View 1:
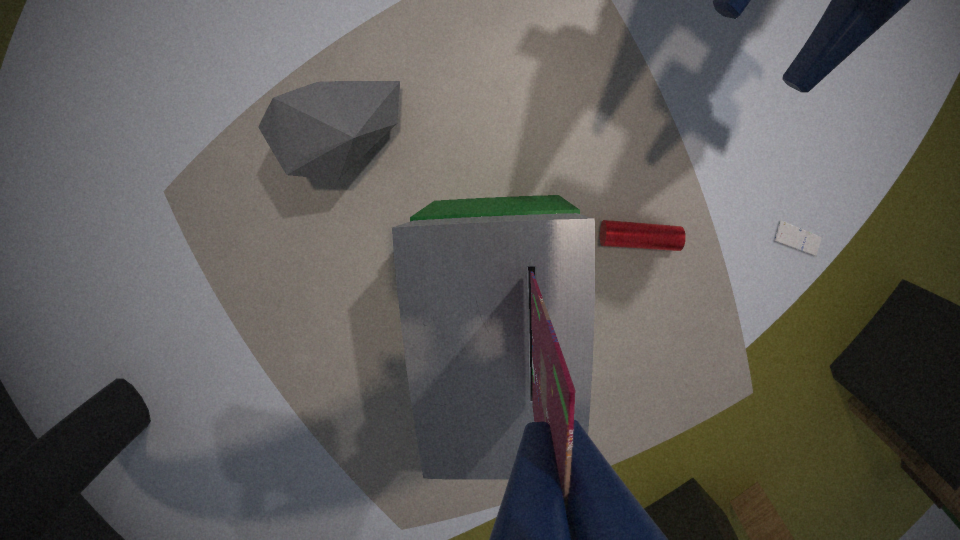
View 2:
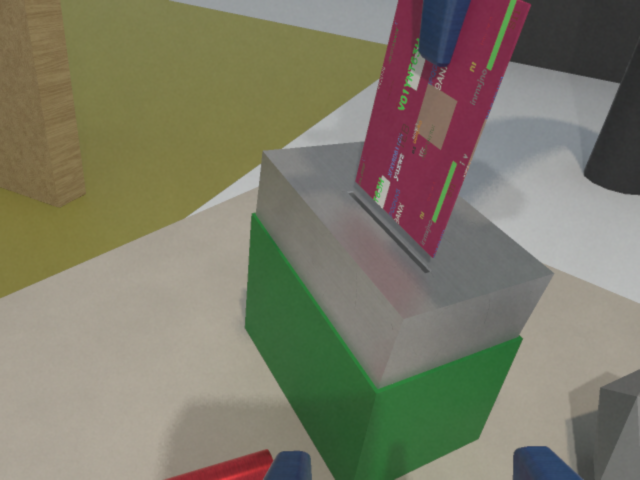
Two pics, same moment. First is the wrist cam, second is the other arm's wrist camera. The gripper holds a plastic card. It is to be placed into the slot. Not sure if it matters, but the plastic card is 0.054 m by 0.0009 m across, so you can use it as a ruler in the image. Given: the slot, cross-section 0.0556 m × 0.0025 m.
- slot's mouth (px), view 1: [533, 338]
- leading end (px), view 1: [533, 343]
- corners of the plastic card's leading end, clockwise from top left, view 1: [530, 275], [533, 275], [534, 403], [532, 403]
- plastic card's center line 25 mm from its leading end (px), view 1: [538, 373]
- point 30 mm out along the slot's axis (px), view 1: [539, 373]
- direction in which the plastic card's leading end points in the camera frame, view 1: [0.04, -0.19, 0.98]
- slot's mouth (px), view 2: [385, 228]
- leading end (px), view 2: [391, 216]
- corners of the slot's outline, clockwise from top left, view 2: [348, 192], [353, 191], [430, 270], [425, 272]
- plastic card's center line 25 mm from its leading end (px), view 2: [407, 160]
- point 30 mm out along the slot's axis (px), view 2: [405, 162]
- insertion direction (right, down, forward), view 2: [-0.16, 0.79, 0.59]
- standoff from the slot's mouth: 6.0 mm
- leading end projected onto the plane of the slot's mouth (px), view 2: [387, 228]
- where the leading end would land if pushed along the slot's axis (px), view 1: [532, 337]
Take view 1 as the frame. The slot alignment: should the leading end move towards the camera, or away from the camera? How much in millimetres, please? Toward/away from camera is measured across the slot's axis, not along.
0.6 mm away
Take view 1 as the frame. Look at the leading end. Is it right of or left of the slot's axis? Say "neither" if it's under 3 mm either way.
neither
